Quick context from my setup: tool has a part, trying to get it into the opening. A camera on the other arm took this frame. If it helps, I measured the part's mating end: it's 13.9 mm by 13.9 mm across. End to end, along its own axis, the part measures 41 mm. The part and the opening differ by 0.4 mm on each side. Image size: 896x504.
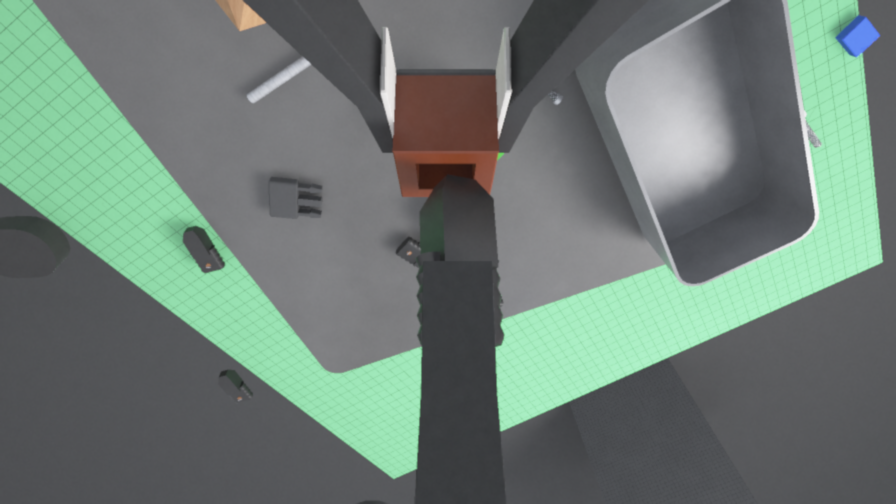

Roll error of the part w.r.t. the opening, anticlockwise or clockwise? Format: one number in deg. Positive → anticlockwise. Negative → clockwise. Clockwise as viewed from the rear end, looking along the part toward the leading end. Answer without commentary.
-25.4
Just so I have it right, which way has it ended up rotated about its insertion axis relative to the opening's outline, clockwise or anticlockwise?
Clockwise
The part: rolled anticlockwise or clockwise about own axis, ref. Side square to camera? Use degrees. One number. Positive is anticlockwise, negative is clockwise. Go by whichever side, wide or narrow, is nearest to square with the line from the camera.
-27.6
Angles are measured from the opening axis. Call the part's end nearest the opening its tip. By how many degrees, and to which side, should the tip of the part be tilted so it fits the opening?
2.1° to the right
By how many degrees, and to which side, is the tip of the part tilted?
2.1° to the left
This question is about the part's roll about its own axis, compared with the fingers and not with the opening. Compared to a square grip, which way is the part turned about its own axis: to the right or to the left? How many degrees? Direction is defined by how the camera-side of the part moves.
Right, 25.4°
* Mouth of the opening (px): (445, 177)
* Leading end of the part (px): (454, 183)
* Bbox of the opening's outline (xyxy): [415, 163, 476, 189]
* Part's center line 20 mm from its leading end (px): (458, 258)
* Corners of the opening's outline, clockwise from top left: (415, 163), (476, 163), (473, 189), (418, 189)
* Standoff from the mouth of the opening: 2.1 mm
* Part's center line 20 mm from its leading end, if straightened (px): (455, 258)
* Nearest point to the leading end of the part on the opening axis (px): (445, 184)
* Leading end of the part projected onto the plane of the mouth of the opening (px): (454, 176)
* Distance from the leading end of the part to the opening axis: 2.3 mm
